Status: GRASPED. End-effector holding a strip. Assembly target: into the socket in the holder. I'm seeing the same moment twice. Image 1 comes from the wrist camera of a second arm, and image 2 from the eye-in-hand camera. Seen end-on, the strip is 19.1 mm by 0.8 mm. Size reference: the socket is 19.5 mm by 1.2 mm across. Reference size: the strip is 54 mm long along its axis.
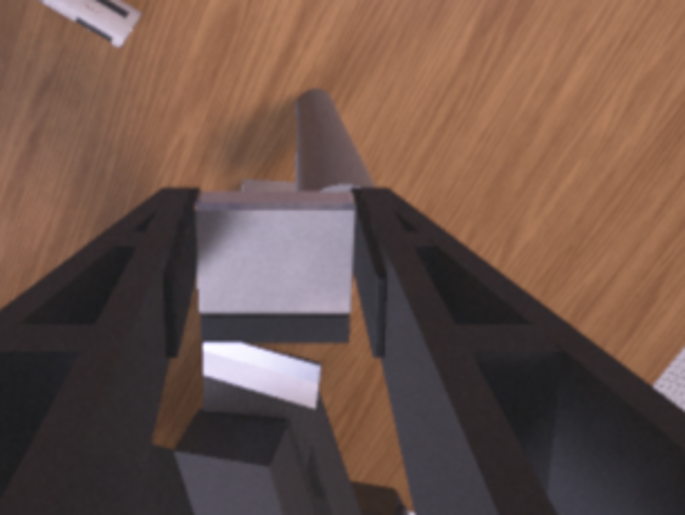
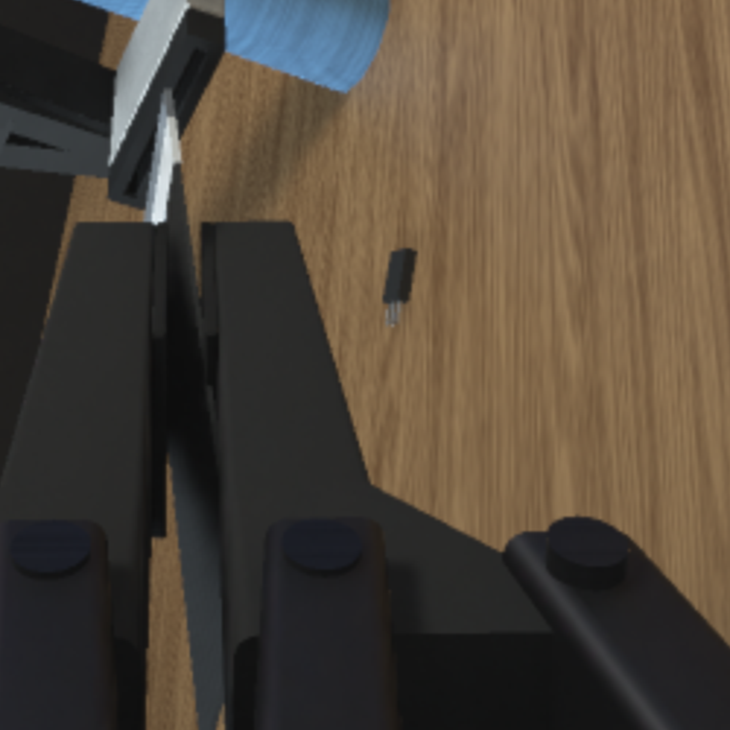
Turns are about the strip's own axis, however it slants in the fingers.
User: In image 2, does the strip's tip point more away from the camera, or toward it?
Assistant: away
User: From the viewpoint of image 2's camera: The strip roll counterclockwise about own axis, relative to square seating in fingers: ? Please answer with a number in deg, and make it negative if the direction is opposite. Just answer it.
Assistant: -7
